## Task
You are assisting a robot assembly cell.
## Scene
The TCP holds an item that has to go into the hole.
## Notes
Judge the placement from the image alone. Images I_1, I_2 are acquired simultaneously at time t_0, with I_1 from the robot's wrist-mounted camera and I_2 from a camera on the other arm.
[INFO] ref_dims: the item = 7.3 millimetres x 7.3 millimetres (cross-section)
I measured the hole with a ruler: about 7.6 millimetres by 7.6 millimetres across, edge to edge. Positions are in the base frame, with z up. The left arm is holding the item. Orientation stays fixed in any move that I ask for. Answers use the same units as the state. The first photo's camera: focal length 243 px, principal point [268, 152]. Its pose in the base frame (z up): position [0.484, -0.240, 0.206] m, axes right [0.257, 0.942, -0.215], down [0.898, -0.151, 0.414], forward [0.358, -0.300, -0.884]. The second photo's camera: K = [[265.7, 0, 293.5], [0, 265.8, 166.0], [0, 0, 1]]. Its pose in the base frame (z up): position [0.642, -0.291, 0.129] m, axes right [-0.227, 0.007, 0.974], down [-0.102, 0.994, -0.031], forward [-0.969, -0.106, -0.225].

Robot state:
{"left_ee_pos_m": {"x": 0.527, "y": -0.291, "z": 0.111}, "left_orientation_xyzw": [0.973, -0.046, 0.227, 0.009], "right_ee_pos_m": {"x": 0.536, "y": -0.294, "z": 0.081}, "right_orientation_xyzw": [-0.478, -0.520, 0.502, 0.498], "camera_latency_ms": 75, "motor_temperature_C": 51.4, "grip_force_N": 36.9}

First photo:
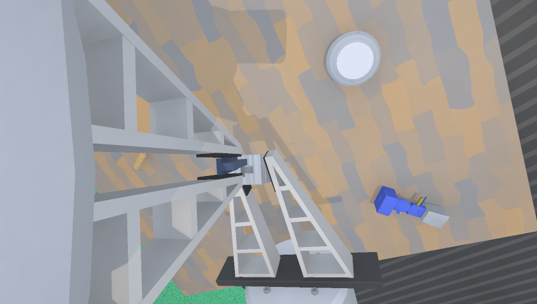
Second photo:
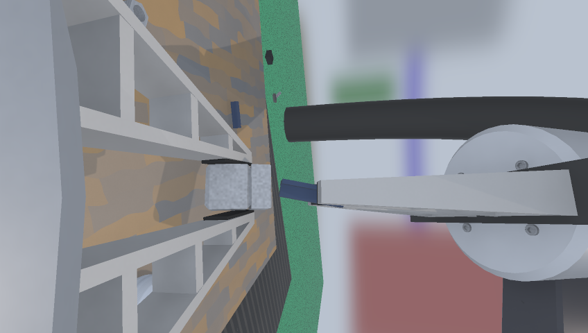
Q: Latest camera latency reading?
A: 75 ms
